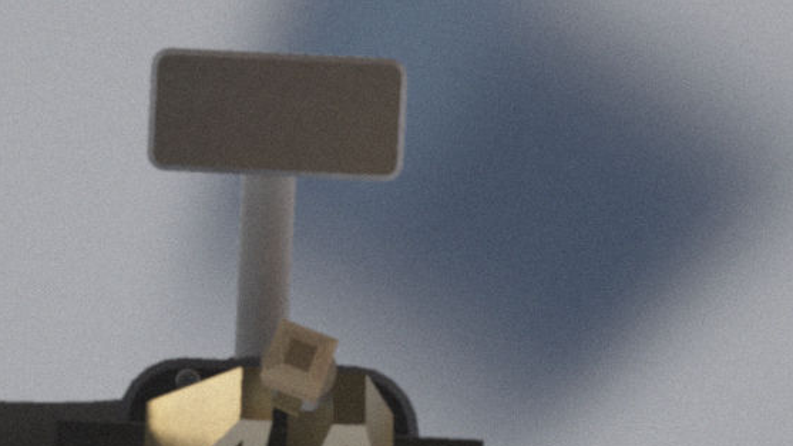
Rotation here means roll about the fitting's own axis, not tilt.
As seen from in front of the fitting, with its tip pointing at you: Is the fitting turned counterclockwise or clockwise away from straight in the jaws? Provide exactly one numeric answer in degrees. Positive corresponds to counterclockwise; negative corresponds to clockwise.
-19
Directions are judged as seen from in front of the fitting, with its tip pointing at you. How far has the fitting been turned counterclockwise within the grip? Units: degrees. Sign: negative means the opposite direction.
-19
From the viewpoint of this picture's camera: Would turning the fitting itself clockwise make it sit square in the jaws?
No
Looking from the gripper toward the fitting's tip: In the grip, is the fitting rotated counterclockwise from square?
Yes
